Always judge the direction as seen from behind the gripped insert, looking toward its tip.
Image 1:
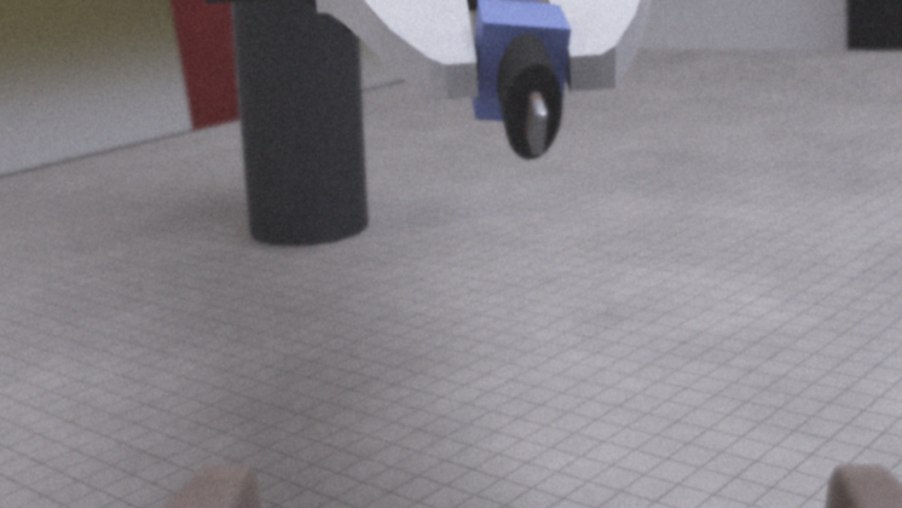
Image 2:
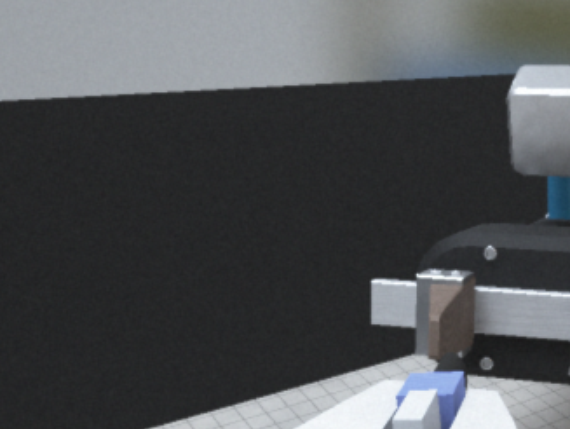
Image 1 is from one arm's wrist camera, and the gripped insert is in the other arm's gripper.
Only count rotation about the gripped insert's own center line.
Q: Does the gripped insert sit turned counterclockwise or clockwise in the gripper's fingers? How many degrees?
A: Counterclockwise, 8.1 deg
